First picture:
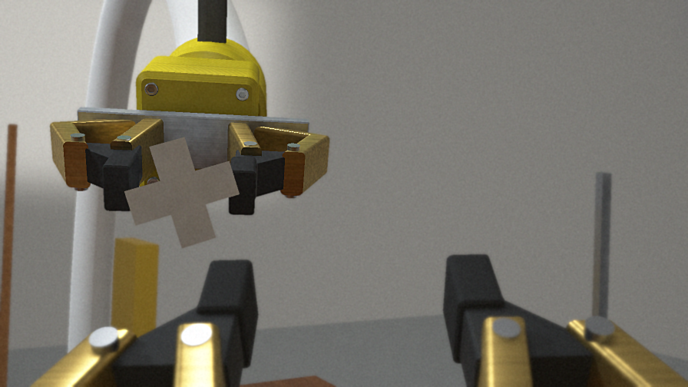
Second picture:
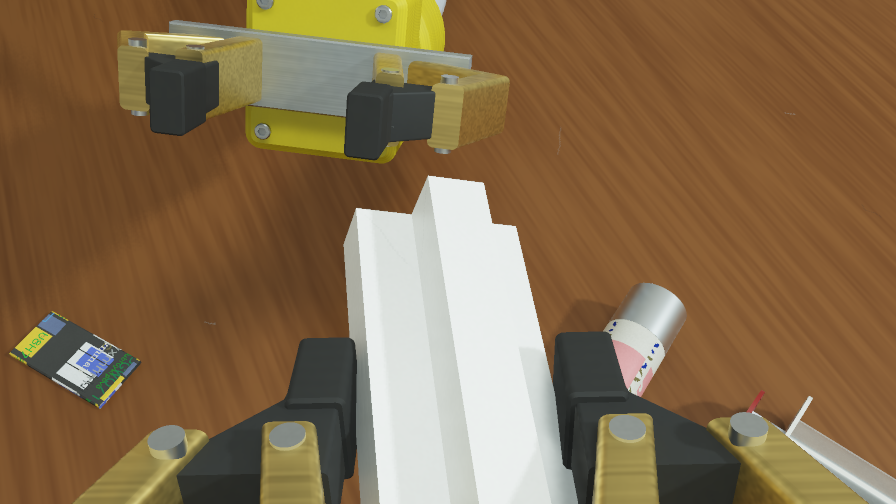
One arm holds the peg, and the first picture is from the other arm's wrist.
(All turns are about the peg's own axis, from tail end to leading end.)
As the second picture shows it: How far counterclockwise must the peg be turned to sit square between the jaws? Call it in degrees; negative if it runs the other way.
19
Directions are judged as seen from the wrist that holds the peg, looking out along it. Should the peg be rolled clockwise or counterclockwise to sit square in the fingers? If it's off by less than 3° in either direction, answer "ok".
Counterclockwise
